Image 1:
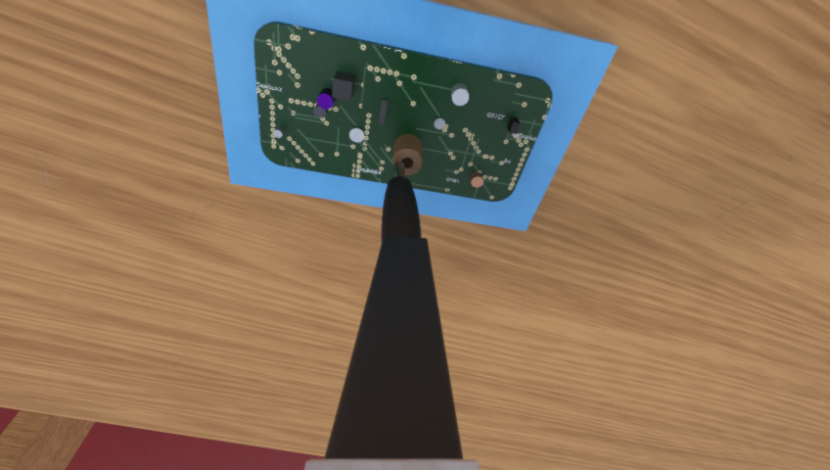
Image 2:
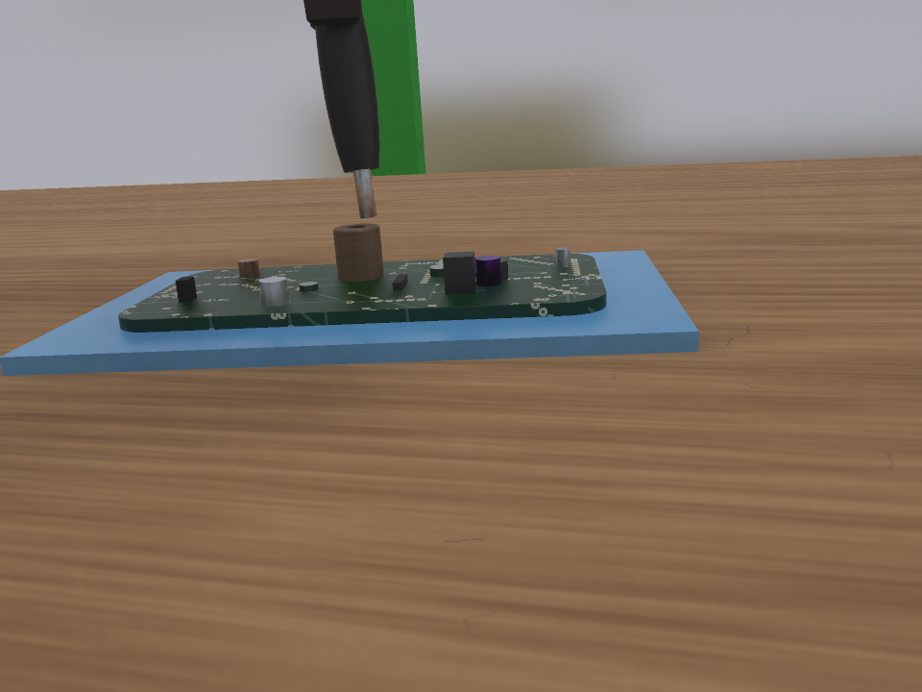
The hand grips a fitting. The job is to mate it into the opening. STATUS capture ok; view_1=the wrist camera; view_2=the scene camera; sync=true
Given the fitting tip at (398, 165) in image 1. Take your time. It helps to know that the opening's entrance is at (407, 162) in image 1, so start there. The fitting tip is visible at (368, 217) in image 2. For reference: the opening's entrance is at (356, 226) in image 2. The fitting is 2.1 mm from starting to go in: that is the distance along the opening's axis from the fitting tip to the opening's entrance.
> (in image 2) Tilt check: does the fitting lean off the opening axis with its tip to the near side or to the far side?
Near side

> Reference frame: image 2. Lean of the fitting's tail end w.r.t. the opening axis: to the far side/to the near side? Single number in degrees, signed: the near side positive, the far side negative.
-8

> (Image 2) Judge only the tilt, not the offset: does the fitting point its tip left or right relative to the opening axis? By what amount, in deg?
Right, 3°
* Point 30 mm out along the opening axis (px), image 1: (405, 207)
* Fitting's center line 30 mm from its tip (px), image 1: (400, 221)
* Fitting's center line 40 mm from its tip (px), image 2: (344, 56)
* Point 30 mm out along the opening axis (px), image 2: (344, 105)
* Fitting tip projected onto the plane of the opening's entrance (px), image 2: (369, 225)
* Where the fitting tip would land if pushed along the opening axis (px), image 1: (398, 162)

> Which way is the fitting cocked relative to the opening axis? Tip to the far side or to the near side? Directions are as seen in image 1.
Near side

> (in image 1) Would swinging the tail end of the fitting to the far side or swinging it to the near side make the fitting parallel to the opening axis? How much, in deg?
Near side, 8°
